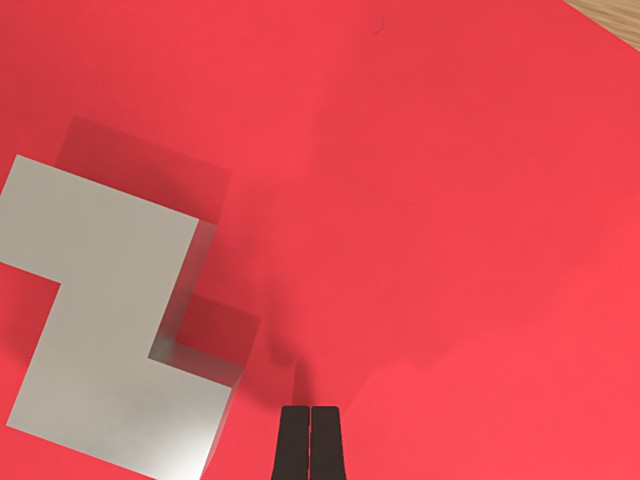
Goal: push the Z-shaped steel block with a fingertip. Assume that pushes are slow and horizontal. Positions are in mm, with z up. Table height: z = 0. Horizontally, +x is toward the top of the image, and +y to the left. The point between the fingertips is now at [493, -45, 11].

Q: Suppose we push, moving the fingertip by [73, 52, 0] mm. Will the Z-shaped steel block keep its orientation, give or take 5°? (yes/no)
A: no

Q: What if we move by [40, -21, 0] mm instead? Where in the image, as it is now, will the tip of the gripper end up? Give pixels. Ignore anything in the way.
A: [378, 293]

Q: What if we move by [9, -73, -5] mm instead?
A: [537, 390]

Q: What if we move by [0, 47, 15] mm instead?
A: [130, 451]
